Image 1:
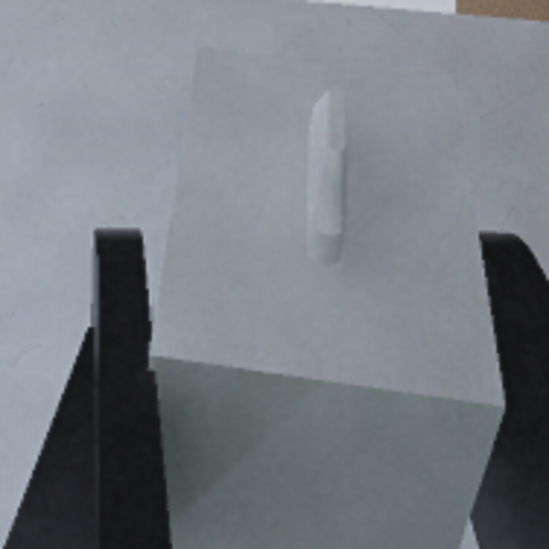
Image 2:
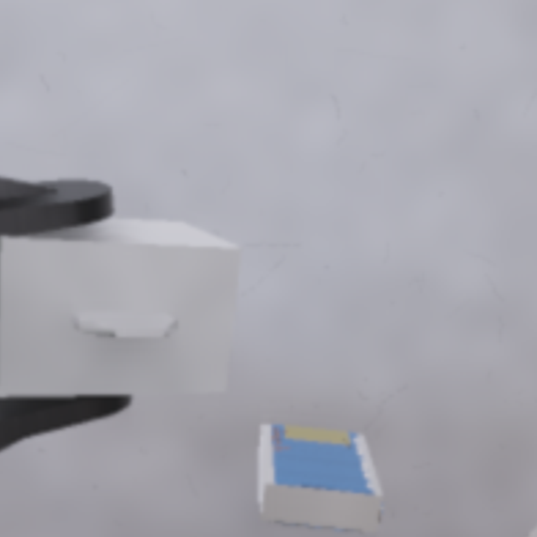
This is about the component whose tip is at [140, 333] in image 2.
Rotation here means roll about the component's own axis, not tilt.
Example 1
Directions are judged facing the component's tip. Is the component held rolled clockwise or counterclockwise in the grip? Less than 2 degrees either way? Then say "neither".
Clockwise

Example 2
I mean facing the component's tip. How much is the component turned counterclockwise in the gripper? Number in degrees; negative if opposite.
-10

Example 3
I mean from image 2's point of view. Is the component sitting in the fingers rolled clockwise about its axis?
Yes

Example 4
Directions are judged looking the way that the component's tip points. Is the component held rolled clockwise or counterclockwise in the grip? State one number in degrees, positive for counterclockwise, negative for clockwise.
10
